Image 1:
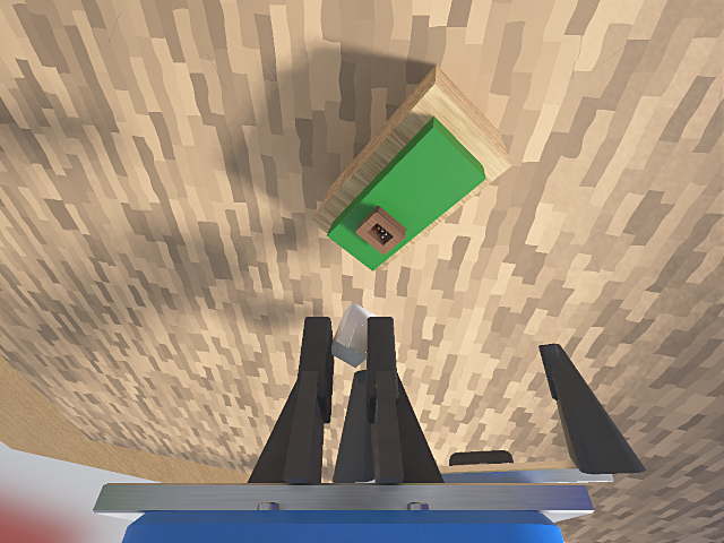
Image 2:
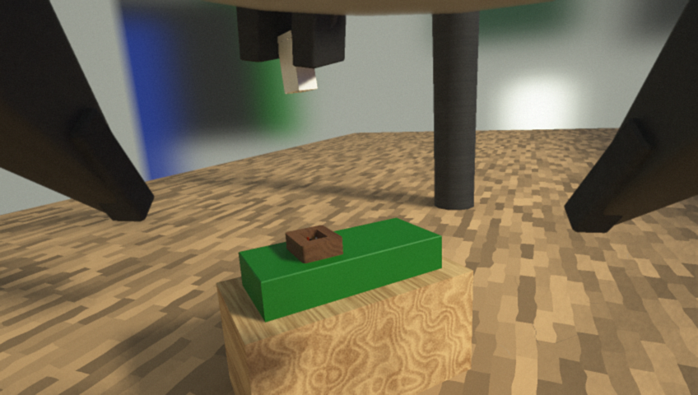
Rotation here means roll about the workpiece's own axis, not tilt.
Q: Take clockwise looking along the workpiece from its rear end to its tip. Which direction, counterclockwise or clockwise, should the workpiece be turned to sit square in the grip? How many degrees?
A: Counterclockwise, 30°

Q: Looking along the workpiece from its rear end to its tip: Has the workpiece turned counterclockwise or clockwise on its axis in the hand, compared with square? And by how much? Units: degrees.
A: Clockwise, 30°

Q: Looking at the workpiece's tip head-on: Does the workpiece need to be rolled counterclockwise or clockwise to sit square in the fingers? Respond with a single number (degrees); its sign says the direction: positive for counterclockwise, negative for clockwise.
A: -30

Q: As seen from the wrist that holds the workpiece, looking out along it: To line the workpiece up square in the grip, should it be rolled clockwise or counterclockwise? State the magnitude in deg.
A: Counterclockwise, 30°
